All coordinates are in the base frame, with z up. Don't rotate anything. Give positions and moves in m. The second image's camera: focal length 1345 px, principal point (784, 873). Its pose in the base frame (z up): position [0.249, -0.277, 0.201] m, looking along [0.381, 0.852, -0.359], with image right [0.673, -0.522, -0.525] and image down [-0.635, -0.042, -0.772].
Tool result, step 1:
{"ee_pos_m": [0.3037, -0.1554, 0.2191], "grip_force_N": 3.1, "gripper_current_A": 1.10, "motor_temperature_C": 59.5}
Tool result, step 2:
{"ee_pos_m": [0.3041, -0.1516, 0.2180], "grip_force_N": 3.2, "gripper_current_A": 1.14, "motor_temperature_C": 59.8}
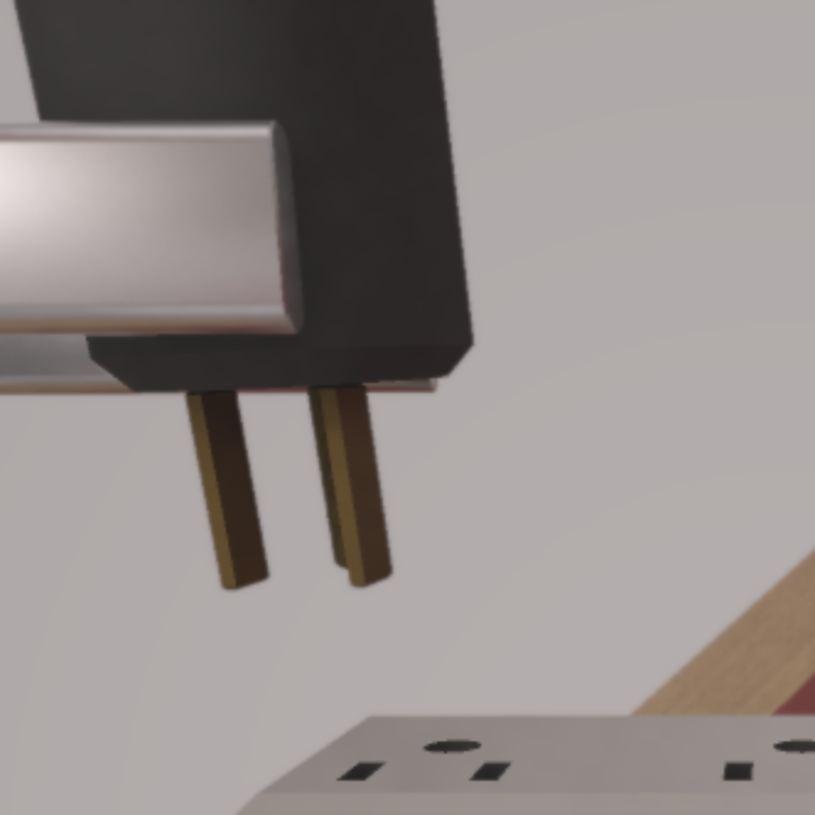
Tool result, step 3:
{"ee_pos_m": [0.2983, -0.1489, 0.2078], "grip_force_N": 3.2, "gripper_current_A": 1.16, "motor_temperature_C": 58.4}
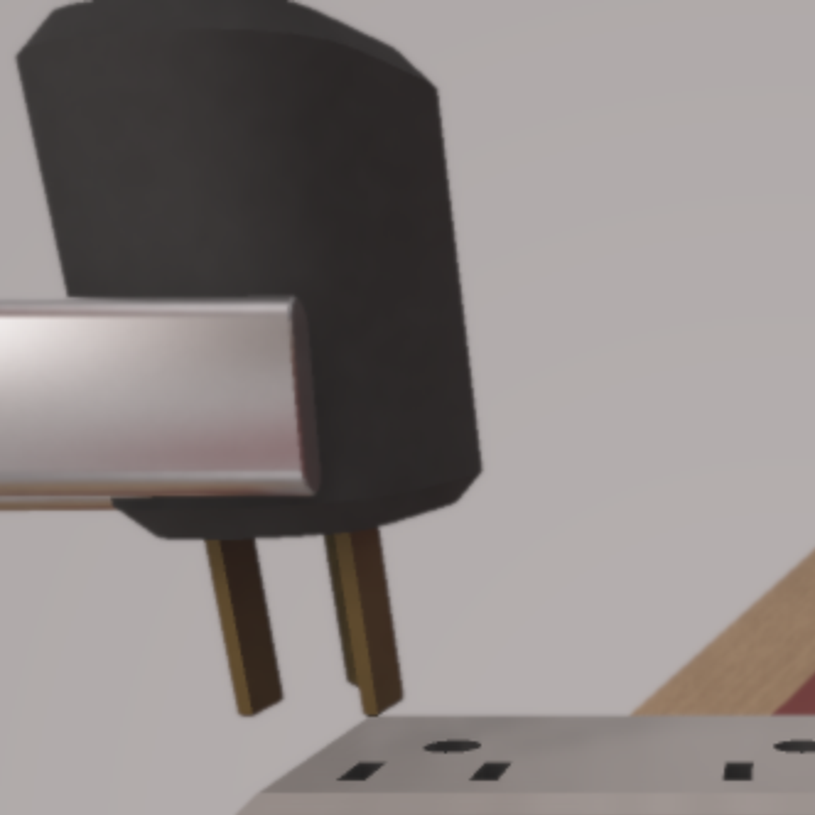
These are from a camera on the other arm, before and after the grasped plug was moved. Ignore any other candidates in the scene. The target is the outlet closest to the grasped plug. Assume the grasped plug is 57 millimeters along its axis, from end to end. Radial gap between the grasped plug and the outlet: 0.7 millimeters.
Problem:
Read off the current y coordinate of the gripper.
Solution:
-0.1489 m

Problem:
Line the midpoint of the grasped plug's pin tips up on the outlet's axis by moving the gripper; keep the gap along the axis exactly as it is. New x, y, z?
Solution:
[0.3041, -0.1540, 0.2031]
